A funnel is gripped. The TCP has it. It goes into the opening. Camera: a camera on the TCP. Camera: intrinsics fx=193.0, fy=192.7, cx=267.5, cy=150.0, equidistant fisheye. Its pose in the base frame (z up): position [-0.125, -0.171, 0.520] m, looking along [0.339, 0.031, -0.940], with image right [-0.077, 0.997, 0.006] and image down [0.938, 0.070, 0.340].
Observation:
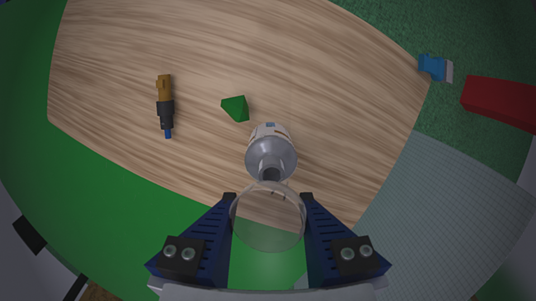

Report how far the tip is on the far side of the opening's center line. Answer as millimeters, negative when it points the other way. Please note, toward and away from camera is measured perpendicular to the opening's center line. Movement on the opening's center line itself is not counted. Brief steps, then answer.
Tip at (283, 183), opening at (271, 176)
Gap along the axis ≈ 1.6 mm
Pushed straight in, it lands at (283, 181)
Its miss has a component of 7.2 px to the far side
Scale that way ≈ 1.18 px/mm
Offset = 7.2 / 1.18 = 6.1 mm
Answer: 6.1
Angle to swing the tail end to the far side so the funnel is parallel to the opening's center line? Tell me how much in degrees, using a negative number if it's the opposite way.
9
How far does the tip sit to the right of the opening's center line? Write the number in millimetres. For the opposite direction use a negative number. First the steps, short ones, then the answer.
Tip at (283, 183), opening at (271, 176)
Gap along the axis ≈ 1.6 mm
Pushed straight in, it lands at (283, 181)
Its miss has a component of 11.2 px right
Scale that way ≈ 1.35 px/mm
Offset = 11.2 / 1.35 = 8.3 mm
Answer: 8.3
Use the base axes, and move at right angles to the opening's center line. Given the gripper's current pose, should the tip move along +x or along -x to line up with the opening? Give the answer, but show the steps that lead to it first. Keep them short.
Move right ≈ -8.3 mm, along [-0.19, 0.98, 0.00]
Move to the far side ≈ -6.1 mm, along [0.98, 0.19, 0.00]
x: -8.3 × -0.19 + -6.1 × 0.98 = -4.4 mm
Answer: -x
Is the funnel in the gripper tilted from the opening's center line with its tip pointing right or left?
Right
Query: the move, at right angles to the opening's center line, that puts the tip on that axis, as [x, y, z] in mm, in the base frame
[-4.4, -9.4, 0.0]
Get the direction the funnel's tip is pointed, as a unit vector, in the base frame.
[0.11, 0.25, -0.96]
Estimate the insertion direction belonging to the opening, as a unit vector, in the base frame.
[0.00, 0.00, -1.00]
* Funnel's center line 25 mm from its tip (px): (277, 197)
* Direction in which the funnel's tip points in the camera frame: [0.24, -0.21, 0.95]
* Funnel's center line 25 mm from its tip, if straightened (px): (287, 202)
